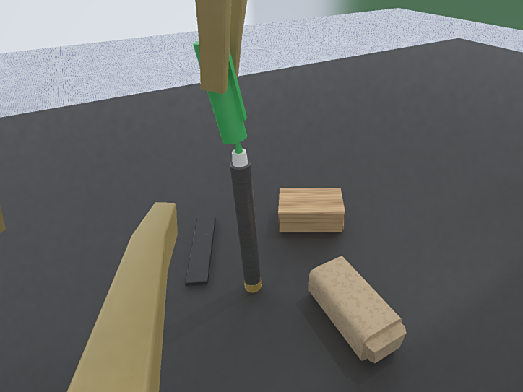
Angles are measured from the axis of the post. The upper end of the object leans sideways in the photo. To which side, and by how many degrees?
Left, 9°

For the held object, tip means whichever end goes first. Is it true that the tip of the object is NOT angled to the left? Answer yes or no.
yes

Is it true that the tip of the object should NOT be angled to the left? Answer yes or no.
no

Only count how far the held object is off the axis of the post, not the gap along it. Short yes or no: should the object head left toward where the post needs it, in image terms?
No

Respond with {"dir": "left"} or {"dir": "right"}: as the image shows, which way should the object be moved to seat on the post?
{"dir": "right"}
